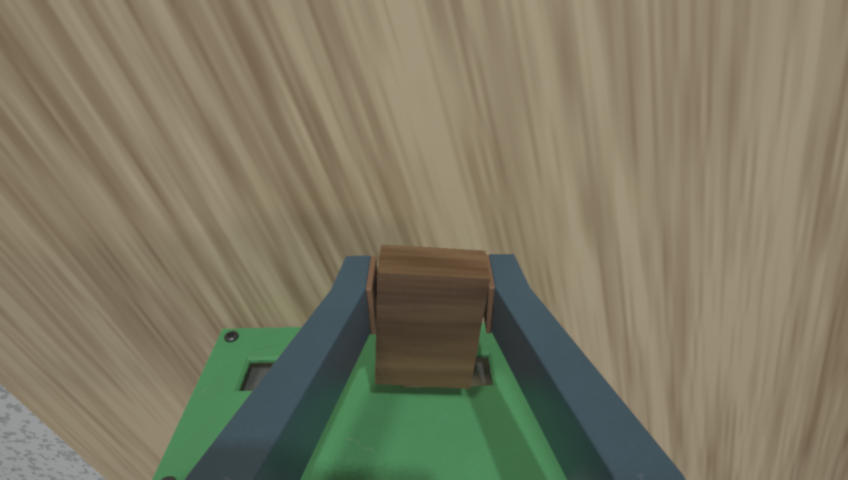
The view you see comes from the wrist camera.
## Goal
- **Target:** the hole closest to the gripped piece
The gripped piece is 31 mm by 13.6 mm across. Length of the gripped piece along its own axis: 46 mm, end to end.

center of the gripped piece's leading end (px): (422,370)
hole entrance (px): (447,368)
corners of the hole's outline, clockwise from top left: (403,355), (488,353), (493,383), (403,385)
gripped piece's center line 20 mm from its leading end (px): (427,326)
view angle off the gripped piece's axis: 42°
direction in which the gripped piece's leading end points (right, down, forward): [-0.07, 0.83, 0.56]
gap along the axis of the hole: 11 mm
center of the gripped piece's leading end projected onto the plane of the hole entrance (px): (423,393)
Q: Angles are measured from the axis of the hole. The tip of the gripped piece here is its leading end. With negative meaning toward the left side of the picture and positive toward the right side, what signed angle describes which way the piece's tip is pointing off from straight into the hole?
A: -5°
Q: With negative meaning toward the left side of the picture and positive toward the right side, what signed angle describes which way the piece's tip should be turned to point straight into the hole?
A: +5°
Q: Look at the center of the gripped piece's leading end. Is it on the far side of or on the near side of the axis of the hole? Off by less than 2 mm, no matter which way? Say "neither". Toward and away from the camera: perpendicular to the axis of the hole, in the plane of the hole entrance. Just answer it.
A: near side
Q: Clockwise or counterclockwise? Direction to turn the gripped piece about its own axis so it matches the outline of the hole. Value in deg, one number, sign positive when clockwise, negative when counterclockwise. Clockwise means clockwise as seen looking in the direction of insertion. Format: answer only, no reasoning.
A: -1
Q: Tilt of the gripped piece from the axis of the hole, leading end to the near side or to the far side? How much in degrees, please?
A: 1° to the far side
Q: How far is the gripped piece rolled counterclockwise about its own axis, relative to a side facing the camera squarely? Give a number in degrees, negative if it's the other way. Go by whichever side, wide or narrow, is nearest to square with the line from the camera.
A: 4
